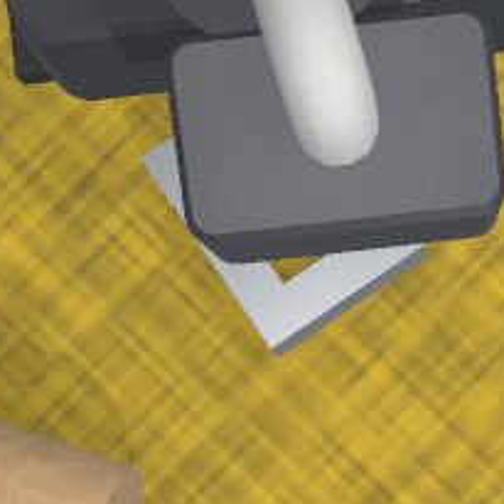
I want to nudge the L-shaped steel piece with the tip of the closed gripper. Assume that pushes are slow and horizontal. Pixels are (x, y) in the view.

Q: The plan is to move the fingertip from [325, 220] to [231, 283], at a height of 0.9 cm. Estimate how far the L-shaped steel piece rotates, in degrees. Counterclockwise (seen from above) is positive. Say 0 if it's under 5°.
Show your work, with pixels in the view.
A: In the view, it goes mostly left.
The center of mass is at [276, 255].
The push's line passes through the center of mass.
Pushing left, through the center of mass, slides it with almost no turn.
Answer: 0
